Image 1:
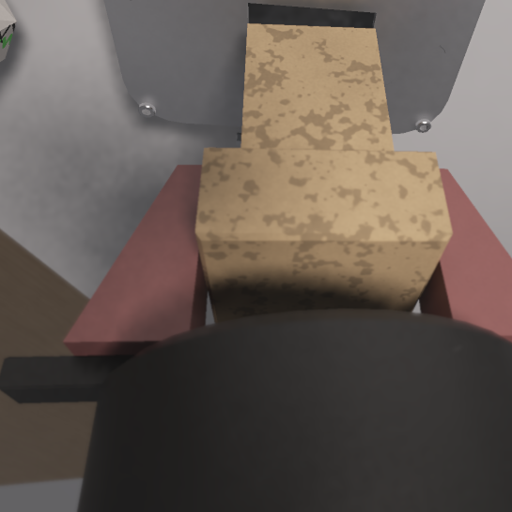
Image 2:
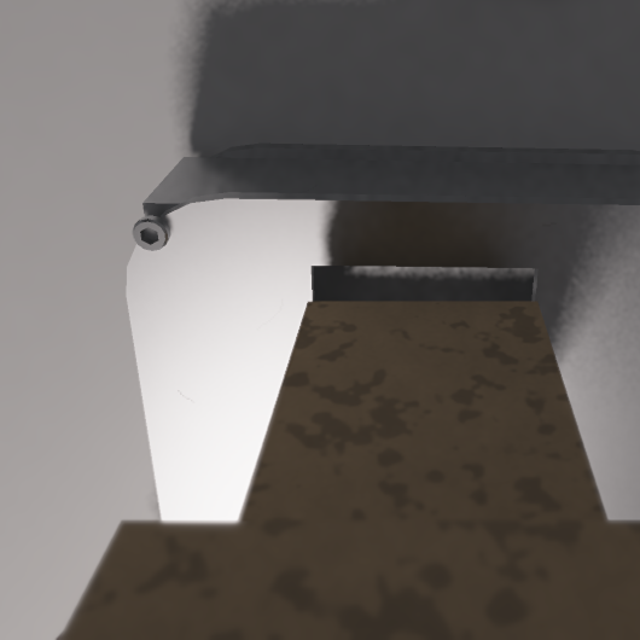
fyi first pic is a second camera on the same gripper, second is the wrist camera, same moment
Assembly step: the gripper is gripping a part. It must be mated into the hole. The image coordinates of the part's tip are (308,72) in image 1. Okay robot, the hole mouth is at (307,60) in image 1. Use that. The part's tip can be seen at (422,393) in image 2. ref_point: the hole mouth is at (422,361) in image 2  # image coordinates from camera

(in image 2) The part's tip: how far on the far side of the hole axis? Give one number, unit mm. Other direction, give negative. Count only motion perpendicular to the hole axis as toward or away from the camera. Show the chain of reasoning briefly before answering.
Image 2: tip at (422,393), hole at (422,361)
Image 1: tip at (308,72), hole at (307,60)
Let g be the gap along the axis, d the offset away from image 2's camera, and s the offset to the right in image 2
s ≈ -0.1 mm
In image 2 it looks 4.8 mm out along the axis: 0.58 g + 0.81 d = 4.8
In image 1 it looks 3.3 mm out along the axis: 0.61 g - 0.79 d - 0.03 s = 3.3
Solving: g = 6.8 mm, d = 1.1 mm
Answer: 1.1

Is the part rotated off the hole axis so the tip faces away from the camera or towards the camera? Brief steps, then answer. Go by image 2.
If it were straight, the part would be seen about 38° from end-on
It's seen about 35° from end-on
Its back end leans 38 - 35 = 3° towards the camera, so its tip points away from the camera
Answer: away

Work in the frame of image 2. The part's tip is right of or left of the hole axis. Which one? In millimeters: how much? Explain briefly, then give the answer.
Tip at (422,393), hole at (422,361)
Gap along the axis ≈ 6.7 mm
Pushed straight in, it lands at (421,367)
Its miss has a component of 0.6 px left
Scale that way ≈ 6.08 px/mm
Offset = 0.6 / 6.08 = 0.1 mm
Answer: left, 0.1 mm

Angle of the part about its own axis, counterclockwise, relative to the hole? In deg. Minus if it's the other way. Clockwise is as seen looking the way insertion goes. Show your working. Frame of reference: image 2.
Across its tip, its midline runs from (322,393) to (522,393)
Matched to the hole, that would run from (322,391) to (522,395)
So it's rolled about 1° counterclockwise
Answer: 1
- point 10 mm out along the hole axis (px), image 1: (308,82)
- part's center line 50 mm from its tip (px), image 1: (314,215)
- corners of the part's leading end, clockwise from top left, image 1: (252,24), (369,29), (355,112), (255,109)
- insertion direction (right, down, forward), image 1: [-0.03, -0.80, 0.60]
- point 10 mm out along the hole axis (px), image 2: (423,401)
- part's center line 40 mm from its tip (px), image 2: (422,626)
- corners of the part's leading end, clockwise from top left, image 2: (317,304), (527,304), (517,473), (327,473)
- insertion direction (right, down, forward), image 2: [-0.02, -0.39, 0.92]
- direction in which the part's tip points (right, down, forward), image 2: [0.00, -0.35, 0.94]
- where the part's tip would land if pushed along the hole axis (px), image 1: (308,57)
